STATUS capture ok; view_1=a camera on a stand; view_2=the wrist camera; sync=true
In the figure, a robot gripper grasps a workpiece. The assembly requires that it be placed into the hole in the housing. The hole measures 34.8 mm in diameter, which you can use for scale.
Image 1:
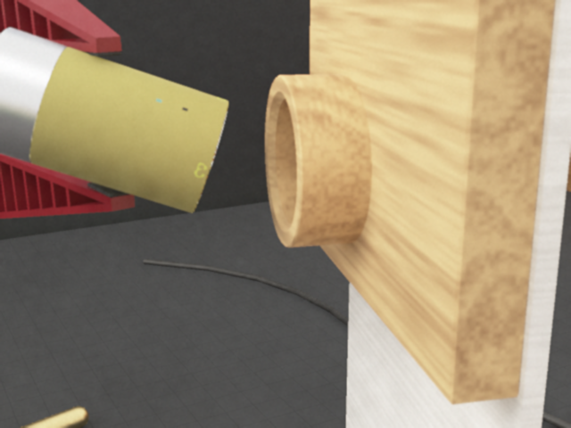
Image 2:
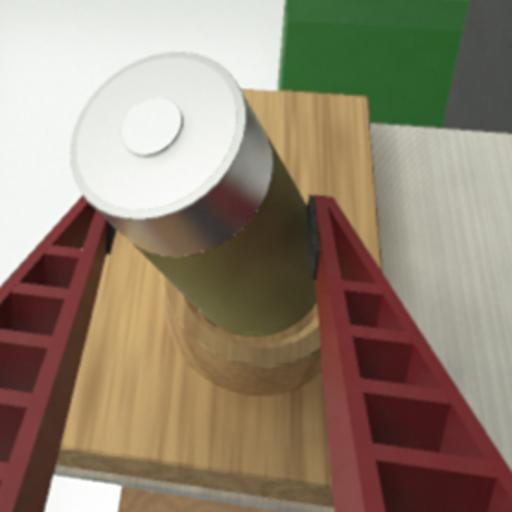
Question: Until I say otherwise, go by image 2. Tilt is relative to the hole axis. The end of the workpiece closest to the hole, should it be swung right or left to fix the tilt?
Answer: It should be swung left.
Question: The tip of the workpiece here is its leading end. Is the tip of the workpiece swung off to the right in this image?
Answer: Yes.
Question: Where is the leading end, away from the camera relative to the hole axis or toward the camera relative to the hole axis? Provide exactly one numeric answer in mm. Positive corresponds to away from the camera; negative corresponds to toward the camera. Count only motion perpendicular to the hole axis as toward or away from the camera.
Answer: -7.9
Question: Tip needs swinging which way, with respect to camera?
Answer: Toward the camera.
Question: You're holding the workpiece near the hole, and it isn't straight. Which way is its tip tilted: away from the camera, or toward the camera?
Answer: away
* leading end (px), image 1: [211, 157]
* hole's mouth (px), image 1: [281, 162]
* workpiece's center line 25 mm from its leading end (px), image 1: [124, 129]
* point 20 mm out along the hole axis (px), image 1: [208, 165]
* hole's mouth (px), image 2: [255, 270]
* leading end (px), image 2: [256, 262]
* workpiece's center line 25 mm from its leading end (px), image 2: [220, 216]
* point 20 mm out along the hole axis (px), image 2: [260, 228]
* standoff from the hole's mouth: 18.4 mm
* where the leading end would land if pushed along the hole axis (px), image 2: [252, 300]
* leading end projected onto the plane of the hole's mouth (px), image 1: [275, 154]
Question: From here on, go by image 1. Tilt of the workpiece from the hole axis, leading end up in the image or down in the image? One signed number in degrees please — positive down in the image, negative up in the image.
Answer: 21
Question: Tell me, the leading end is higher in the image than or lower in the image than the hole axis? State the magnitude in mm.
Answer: 2.2 mm higher
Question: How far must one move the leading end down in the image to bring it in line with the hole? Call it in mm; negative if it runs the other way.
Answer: 2.2
